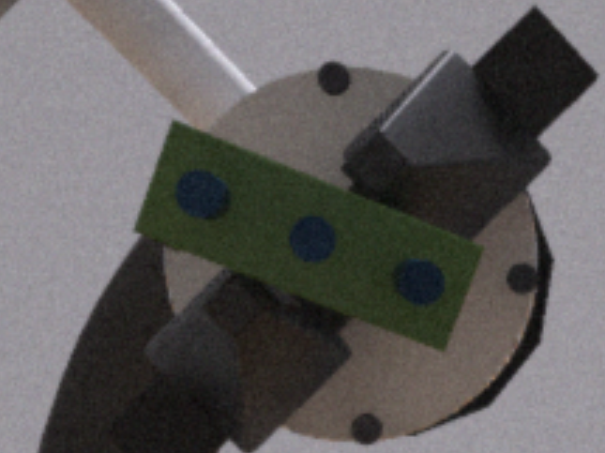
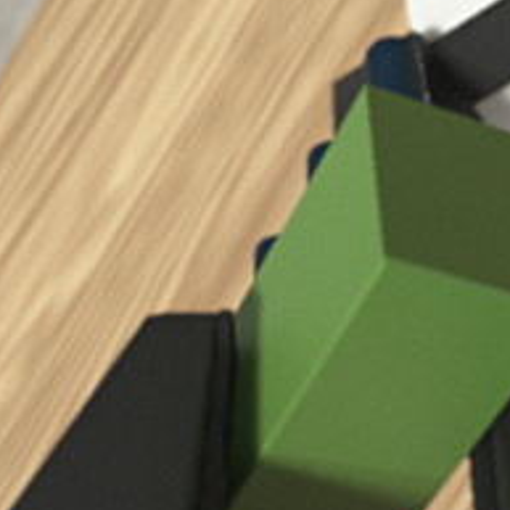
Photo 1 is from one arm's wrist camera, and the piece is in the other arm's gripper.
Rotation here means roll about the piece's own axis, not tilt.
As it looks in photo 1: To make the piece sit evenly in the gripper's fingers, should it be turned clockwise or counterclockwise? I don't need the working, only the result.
clockwise

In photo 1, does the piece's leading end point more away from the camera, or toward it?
toward

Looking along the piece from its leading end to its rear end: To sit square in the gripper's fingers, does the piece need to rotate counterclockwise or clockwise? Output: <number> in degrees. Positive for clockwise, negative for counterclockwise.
25

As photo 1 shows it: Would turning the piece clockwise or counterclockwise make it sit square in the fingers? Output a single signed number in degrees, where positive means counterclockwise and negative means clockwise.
-25

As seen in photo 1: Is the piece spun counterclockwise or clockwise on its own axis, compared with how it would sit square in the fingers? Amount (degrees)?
25 degrees counterclockwise
